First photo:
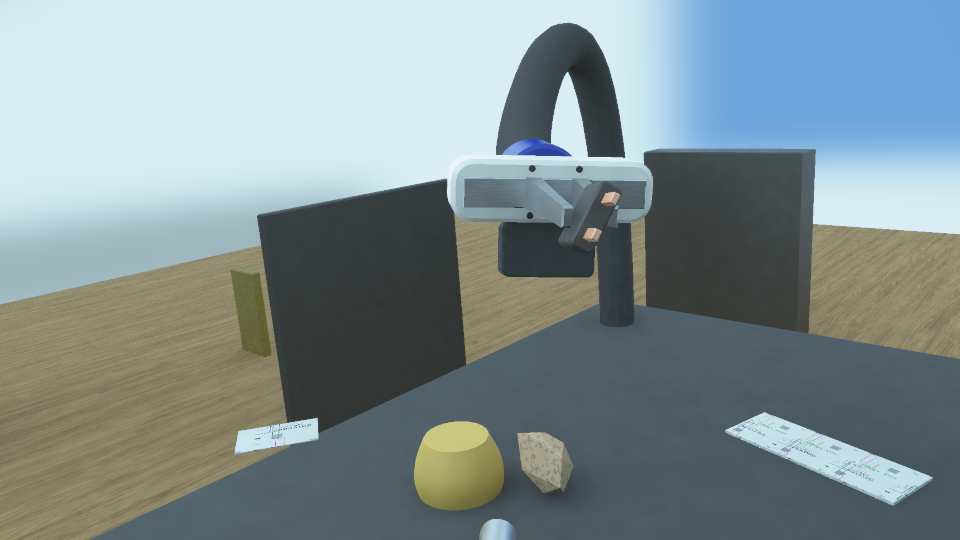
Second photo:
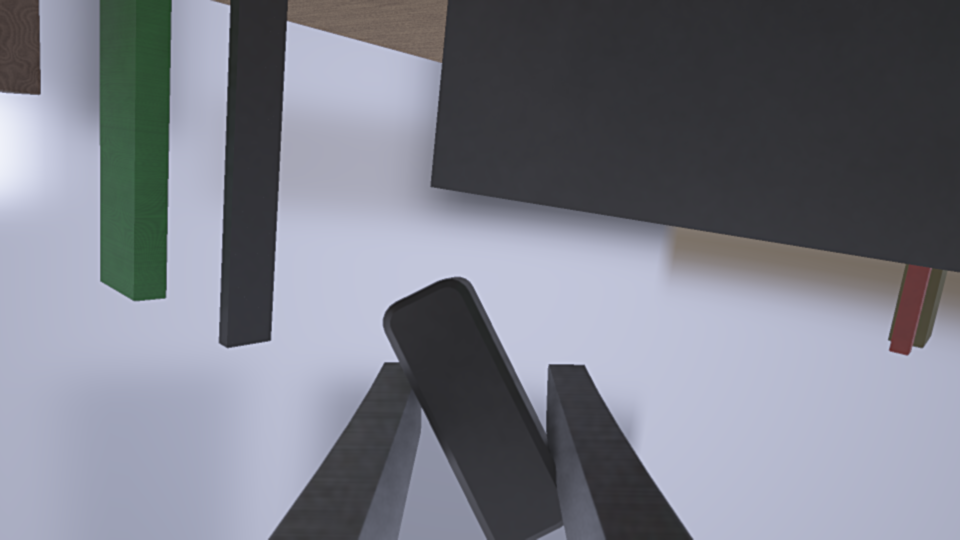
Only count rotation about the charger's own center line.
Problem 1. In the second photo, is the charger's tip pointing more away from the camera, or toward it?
Away

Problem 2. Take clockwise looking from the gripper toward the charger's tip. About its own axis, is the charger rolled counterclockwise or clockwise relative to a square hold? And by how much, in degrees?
Counterclockwise, 27°

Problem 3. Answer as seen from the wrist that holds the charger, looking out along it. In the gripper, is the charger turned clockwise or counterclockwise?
Counterclockwise
